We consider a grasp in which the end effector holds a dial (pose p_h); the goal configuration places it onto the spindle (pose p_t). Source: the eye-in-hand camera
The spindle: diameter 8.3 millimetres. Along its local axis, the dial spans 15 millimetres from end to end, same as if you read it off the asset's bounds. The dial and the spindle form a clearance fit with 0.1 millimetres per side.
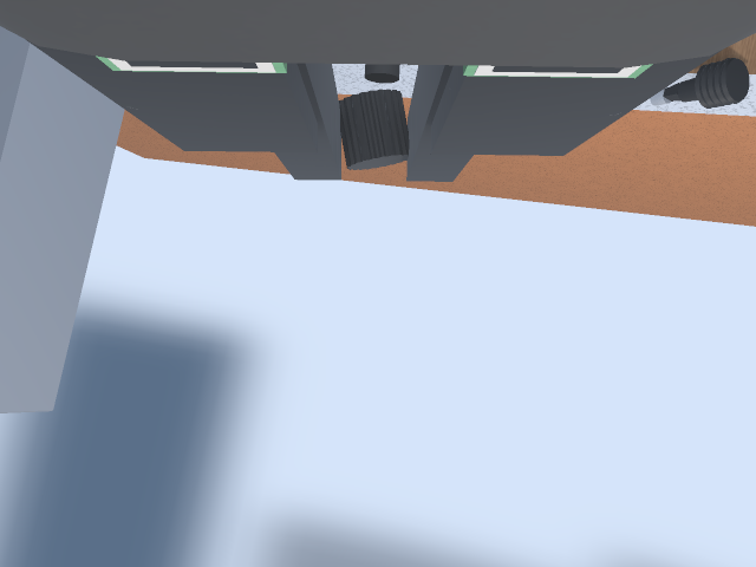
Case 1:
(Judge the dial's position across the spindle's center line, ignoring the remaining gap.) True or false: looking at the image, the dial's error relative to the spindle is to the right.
False
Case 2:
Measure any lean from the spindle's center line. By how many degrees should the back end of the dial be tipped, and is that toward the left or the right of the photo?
14°, toward the left.
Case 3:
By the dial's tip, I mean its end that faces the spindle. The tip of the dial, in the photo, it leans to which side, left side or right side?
left
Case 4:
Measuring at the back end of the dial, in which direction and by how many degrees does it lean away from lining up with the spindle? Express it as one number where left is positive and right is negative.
-14°
